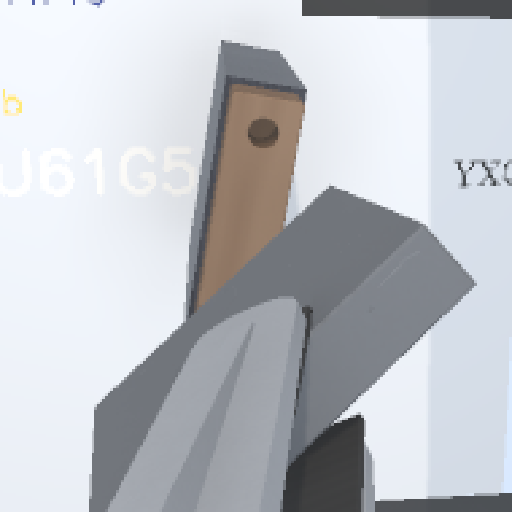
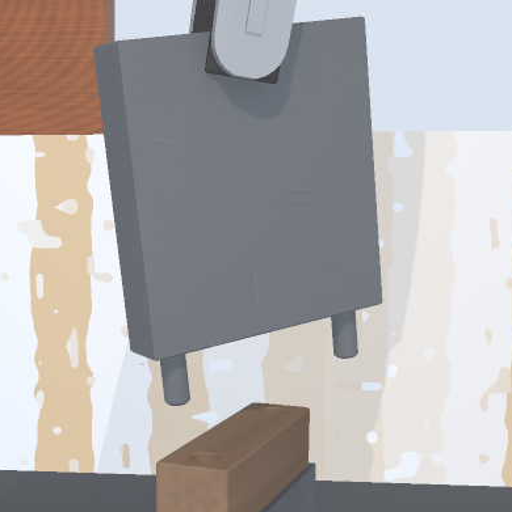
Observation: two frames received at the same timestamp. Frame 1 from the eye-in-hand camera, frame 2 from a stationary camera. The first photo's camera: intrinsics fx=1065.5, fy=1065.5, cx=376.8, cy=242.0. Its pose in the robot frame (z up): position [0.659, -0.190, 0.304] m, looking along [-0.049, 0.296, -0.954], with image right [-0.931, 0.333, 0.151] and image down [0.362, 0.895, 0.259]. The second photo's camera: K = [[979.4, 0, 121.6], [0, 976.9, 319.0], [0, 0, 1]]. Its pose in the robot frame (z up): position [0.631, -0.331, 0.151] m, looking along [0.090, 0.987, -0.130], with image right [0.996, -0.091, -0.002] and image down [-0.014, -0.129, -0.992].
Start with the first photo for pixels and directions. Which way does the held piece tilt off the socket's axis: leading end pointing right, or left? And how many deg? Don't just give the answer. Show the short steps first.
Leading end at (228, 302)
10 mm back along its center line: (233, 313)
If it were straight, that would be at (228, 320)
The difference has a component of 5.4 px right
At about 5.65 px/mm, that's 5.4 / 5.65 = 1.0 mm
Its back end leans asin(1.0 / 10) = 6° that way, so its leading end points left
Answer: Left, 6 deg

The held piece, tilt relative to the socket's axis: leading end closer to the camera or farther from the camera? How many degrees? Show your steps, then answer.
If it were straight, the held piece would be seen about 18° from end-on
It's seen about 12° from end-on
Its back end leans 18 - 12 = 6° closer to the camera, so its leading end points farther from the camera
Answer: Farther, 6 deg

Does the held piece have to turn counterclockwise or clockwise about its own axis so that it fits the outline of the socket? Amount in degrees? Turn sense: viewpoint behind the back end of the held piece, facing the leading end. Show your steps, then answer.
Across its leading end, its midline runs from (133, 392) to (321, 215)
Matched to the socket, that would run from (209, 426) to (247, 176)
So it's rolled about 38° clockwise
Answer: Counterclockwise, 38 deg

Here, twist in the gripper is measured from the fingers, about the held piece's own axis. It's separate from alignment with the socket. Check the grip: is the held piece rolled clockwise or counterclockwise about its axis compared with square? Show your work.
Across its leading end, its midline runs from (133, 392) to (321, 215)
Square in the fingers, that would run from (109, 362) to (341, 245)
So it's rolled about 17° counterclockwise
Answer: Counterclockwise

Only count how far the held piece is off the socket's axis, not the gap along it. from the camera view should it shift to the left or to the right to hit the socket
to the right

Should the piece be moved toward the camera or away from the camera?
toward the camera

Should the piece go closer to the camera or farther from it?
Closer

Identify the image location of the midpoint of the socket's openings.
(245, 241)

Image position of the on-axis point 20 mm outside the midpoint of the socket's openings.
(248, 271)

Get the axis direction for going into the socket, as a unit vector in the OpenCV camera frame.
[-0.15, -0.26, 0.95]

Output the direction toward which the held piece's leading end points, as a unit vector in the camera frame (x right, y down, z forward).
[-0.24, -0.13, 0.96]

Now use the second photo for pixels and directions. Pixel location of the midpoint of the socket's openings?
(241, 431)

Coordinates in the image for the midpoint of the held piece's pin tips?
(265, 378)

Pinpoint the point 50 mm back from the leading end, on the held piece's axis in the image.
(243, 141)

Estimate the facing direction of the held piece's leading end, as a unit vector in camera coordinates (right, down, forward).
[0.12, 0.97, 0.23]

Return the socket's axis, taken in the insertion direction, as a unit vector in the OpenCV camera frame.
[0.00, 0.99, 0.13]

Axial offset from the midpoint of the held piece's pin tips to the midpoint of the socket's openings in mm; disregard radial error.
9.6 mm

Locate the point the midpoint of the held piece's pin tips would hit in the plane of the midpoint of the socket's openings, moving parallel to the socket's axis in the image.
(264, 422)

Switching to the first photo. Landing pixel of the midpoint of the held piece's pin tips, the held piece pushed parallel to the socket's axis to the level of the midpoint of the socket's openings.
(227, 287)

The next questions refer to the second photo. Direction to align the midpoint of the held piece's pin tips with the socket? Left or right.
Left

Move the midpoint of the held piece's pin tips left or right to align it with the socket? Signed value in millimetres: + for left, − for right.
+4.8
